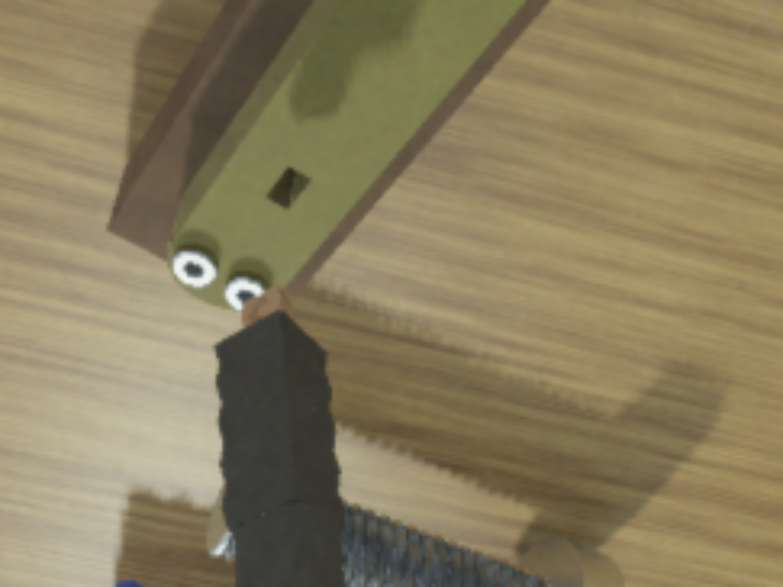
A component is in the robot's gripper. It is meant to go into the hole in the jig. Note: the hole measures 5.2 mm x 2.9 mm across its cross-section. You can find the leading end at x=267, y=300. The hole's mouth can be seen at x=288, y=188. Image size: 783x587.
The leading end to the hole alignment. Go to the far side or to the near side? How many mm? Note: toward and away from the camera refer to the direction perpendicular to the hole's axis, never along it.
6.3 mm to the near side

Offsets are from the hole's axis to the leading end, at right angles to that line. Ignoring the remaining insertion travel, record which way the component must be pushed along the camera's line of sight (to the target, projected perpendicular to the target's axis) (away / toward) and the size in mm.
Toward, 6.3 mm

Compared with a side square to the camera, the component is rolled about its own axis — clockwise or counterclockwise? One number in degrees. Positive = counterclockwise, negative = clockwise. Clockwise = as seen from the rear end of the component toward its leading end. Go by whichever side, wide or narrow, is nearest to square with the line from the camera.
+33

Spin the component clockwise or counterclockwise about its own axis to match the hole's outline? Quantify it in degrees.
25° counterclockwise

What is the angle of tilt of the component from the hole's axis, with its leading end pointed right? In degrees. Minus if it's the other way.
-11

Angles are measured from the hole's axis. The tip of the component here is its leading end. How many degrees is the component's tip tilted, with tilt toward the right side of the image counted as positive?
-11°
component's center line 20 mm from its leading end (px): x=279, y=448
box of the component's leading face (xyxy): [241, 282, 293, 317]
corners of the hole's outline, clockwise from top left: x=288, y=166, x=311, y=179, x=288, y=210, x=265, y=197
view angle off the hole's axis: 42°
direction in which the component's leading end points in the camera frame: [-0.12, -0.85, 0.51]
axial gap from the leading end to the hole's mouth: 10.5 mm
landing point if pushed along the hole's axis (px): x=279, y=231
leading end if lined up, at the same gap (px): x=275, y=257
